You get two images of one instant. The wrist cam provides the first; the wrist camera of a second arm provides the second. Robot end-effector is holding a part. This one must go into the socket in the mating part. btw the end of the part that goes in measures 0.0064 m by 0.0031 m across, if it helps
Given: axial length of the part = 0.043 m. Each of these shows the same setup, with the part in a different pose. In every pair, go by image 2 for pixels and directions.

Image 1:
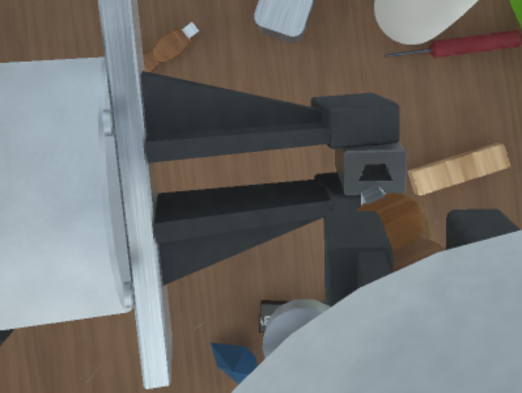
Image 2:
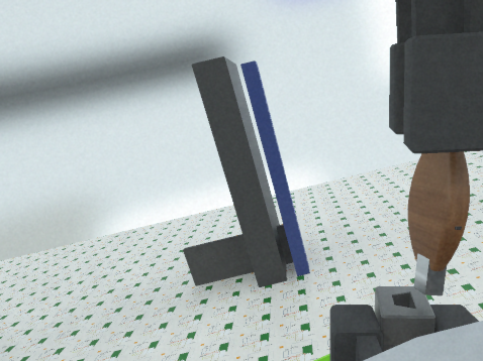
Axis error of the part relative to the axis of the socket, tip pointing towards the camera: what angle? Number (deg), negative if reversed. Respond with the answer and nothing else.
4

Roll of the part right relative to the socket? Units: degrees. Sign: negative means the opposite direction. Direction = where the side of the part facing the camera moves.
22
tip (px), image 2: [426, 290]
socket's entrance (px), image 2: [403, 299]
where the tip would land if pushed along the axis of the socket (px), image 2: [425, 302]

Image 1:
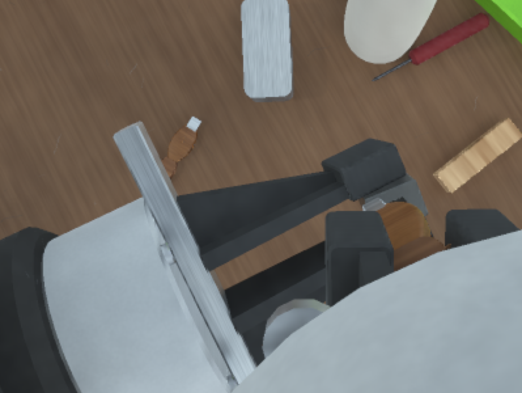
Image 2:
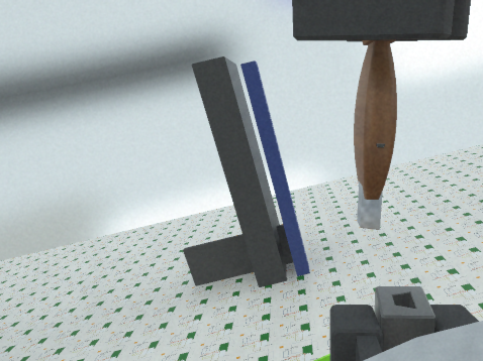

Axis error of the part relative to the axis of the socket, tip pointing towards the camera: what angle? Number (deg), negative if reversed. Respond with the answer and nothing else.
0

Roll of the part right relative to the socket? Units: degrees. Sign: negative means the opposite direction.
5
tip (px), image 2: [367, 224]
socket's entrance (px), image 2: [403, 299]
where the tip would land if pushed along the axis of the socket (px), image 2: [364, 315]

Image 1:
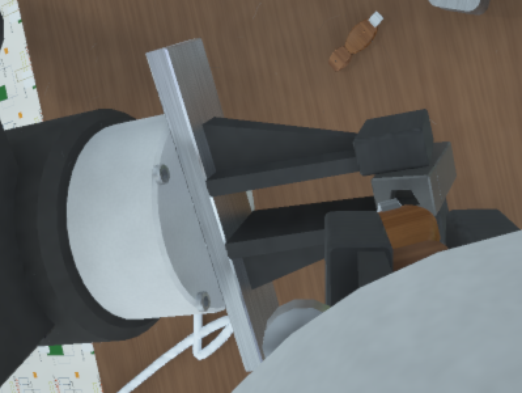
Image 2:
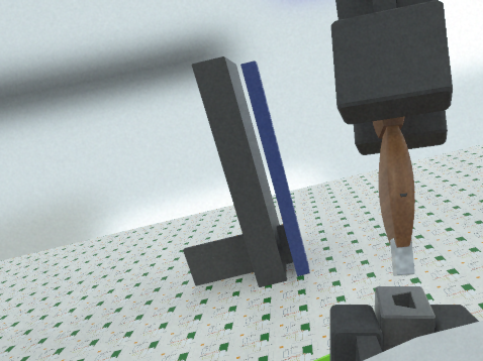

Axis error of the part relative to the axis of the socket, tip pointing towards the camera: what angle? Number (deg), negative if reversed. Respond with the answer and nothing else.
25

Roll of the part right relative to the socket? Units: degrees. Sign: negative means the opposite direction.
3
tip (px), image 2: [403, 275]
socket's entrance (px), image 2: [403, 299]
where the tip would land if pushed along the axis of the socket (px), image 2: [401, 302]

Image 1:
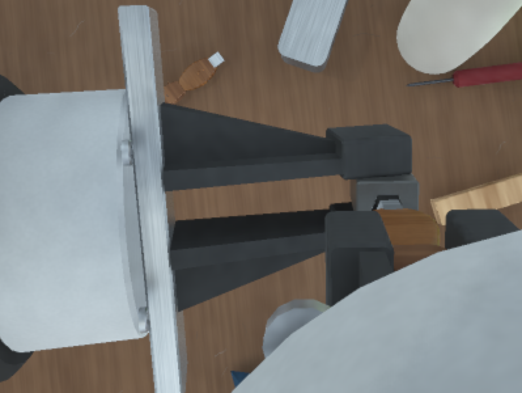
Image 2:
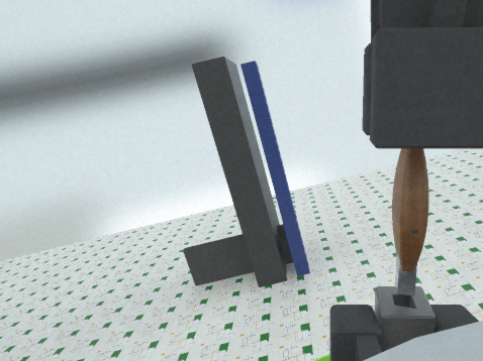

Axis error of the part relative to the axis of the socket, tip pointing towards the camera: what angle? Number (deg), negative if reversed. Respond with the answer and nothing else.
0

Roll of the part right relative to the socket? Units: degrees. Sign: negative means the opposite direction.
0
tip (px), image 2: [404, 289]
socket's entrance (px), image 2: [403, 299]
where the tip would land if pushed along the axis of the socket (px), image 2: [403, 299]

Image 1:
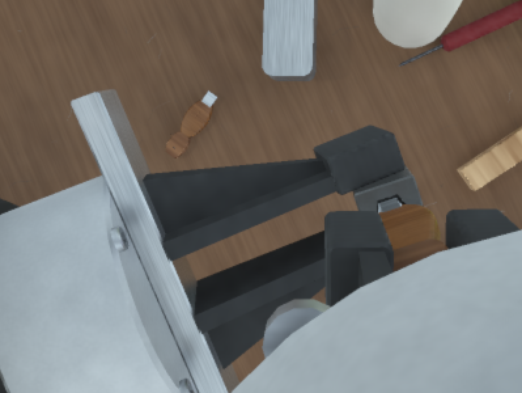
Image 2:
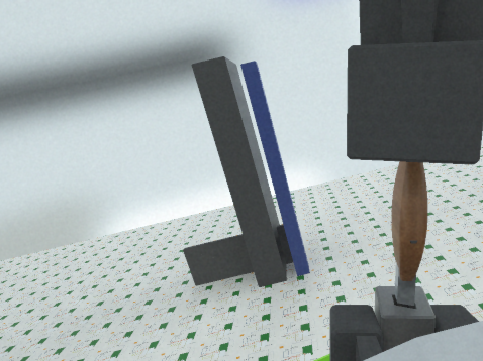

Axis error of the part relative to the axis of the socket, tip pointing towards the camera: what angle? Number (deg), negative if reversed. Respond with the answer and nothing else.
0

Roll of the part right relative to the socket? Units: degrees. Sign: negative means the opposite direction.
0
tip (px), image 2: [403, 298]
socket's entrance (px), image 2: [403, 299]
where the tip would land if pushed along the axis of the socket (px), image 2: [403, 300]
